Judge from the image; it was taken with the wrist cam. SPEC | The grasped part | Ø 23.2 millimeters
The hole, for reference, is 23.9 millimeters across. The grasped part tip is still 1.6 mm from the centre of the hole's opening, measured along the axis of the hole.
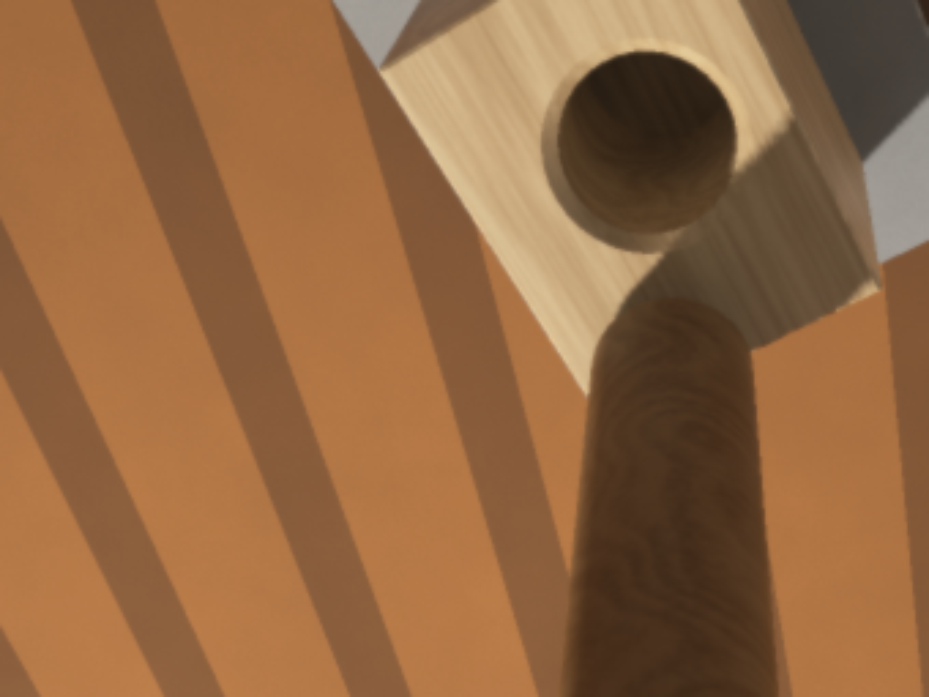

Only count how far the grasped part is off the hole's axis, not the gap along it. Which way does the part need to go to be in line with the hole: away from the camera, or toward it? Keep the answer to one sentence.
It needs to go toward the camera.

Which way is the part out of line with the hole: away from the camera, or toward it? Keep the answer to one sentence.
It is out of line away from the camera.

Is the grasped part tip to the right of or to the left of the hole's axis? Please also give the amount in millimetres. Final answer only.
6.8 mm right

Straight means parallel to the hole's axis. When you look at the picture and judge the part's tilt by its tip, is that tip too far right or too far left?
The tip is too far left.

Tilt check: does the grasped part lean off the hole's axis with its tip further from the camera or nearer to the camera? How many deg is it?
1° further

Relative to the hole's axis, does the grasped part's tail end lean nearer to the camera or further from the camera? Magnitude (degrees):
1° nearer

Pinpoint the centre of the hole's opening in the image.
(646, 150)

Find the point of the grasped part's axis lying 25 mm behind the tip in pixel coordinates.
(671, 455)

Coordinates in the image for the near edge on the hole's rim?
(656, 56)

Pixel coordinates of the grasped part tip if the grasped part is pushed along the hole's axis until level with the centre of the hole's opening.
(672, 363)
